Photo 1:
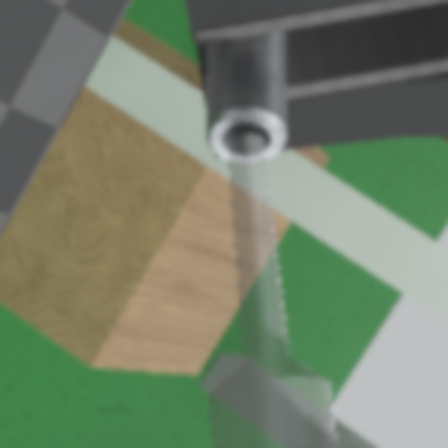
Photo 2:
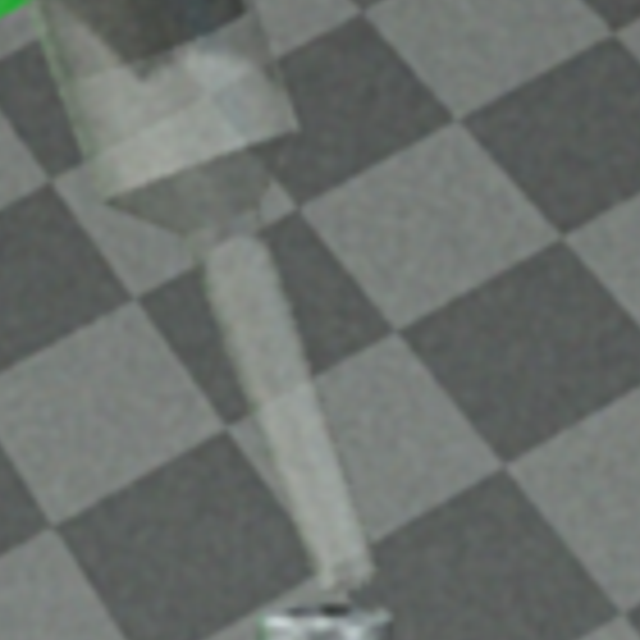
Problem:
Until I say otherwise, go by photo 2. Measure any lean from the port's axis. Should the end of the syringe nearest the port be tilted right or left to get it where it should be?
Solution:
left
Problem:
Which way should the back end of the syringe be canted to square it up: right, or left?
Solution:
It should be canted right.
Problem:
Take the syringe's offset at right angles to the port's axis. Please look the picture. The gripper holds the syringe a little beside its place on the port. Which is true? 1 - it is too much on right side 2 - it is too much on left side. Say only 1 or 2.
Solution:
1
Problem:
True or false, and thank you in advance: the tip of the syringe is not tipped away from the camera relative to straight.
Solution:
False
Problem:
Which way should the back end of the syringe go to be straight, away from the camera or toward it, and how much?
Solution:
Away from the camera, 4 degrees.
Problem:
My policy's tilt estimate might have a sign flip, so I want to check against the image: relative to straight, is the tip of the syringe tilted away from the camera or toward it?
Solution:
The tip is tilted away from the camera.
